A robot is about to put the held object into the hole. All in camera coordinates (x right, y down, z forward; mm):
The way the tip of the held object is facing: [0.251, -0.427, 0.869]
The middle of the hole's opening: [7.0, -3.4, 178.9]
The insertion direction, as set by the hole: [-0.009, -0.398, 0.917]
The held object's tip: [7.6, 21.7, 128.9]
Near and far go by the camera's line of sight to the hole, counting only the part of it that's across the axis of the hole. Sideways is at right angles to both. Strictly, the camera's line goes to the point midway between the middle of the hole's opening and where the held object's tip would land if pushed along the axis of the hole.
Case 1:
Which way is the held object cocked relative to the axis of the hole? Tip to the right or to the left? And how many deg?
right, 15.3°

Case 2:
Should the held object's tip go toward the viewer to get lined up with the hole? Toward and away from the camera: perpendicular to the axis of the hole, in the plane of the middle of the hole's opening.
yes

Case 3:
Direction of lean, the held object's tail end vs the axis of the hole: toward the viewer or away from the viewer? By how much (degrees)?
away, 0.8°
